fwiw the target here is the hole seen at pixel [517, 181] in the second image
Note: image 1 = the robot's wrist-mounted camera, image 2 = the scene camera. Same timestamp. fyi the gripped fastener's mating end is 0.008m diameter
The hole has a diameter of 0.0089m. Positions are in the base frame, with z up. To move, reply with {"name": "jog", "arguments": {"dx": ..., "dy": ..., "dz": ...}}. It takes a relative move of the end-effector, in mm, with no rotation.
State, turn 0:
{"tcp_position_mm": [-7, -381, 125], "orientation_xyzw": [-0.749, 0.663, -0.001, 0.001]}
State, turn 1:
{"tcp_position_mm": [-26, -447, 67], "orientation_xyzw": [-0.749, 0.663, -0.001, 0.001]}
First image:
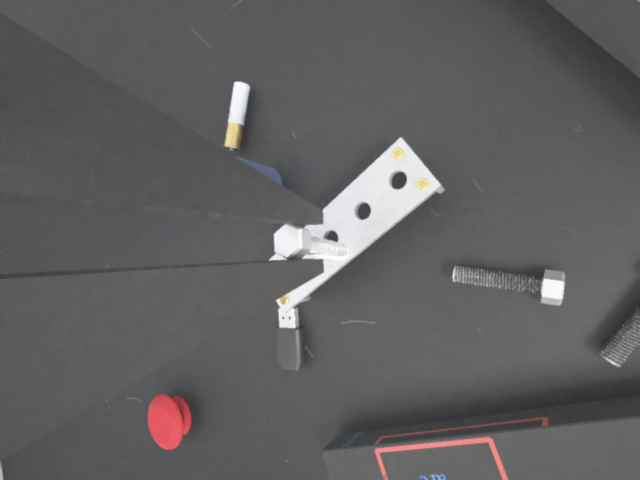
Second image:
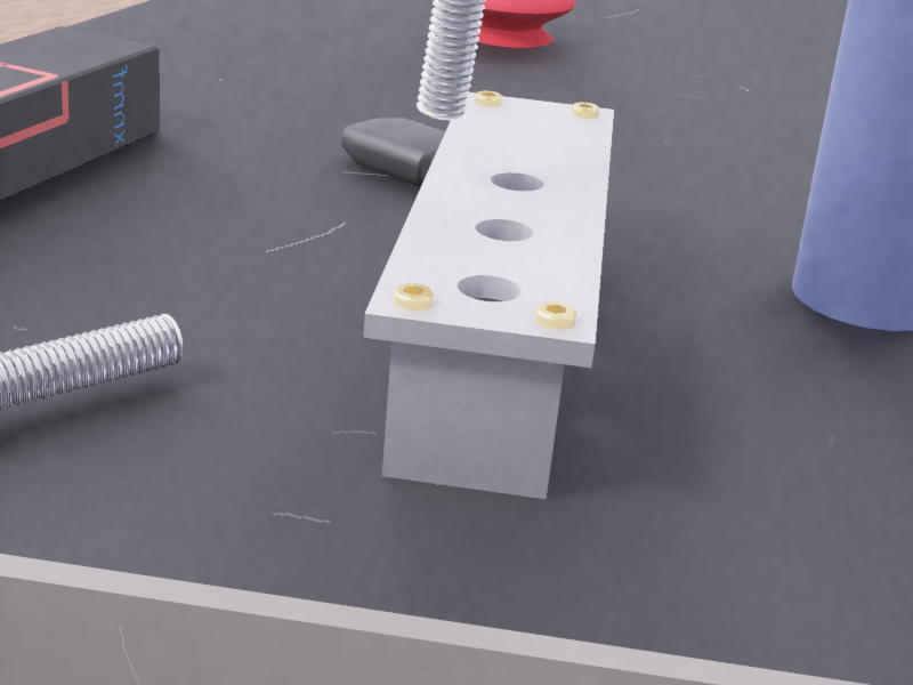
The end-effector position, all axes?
[-26, -447, 67]
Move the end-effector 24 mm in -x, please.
{"name": "jog", "arguments": {"dx": -24, "dy": 0, "dz": 0}}
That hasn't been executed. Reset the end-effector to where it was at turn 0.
{"name": "jog", "arguments": {"dx": 19, "dy": 66, "dz": 58}}
